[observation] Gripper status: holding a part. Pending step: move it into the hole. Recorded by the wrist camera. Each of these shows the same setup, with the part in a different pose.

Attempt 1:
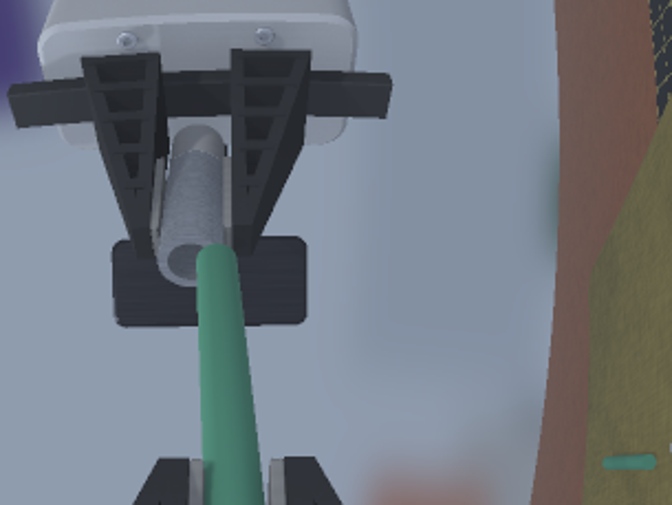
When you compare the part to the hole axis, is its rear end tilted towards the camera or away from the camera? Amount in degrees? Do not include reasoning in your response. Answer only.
towards, 8 degrees

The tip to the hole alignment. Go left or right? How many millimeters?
left, 5.1 mm

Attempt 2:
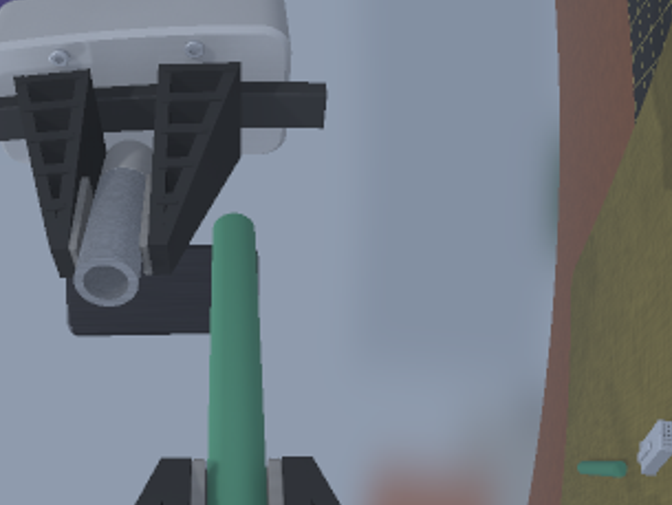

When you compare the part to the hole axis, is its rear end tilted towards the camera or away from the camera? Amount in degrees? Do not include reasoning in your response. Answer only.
towards, 1 degree

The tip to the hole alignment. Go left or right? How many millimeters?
left, 23.9 mm
